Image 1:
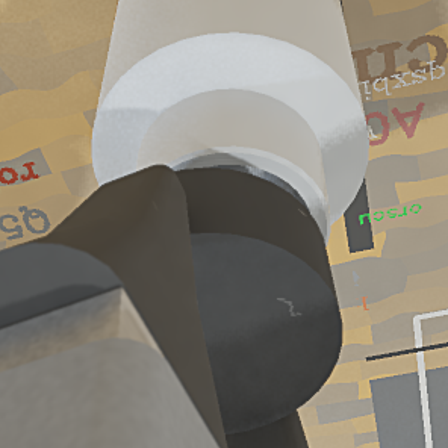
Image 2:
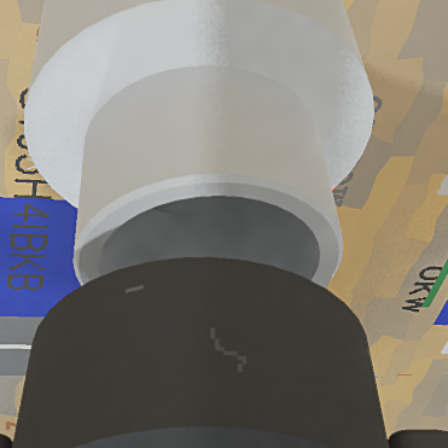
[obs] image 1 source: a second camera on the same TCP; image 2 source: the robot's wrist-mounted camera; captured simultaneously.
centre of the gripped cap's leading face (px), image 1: (204, 270)
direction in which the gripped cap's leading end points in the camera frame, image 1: [0.00, -0.57, 0.82]
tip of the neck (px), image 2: (209, 265)
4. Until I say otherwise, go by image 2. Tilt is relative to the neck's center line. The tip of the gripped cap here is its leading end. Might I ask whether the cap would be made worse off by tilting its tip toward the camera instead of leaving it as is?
No
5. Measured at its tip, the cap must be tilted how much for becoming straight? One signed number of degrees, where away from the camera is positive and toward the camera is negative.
-4°
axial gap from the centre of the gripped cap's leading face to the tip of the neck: 0.9 cm
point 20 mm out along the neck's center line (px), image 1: (230, 326)
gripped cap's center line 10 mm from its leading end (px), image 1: (206, 316)
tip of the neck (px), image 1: (229, 232)
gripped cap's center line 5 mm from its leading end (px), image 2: (200, 409)
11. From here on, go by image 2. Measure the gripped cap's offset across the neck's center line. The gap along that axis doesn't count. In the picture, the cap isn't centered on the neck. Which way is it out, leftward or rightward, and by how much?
Leftward, 2 mm
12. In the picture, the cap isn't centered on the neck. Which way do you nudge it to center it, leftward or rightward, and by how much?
Rightward, 2 mm
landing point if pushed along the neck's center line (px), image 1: (205, 231)
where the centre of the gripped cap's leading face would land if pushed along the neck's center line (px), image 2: (196, 282)
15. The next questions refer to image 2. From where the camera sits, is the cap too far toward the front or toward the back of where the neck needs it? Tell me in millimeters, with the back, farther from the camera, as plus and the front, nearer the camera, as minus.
+3 mm
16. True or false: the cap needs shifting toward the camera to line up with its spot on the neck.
True
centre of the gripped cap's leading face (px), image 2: (200, 361)
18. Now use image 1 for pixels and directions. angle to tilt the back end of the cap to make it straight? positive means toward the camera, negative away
-4°
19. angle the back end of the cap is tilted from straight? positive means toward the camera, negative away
+4°
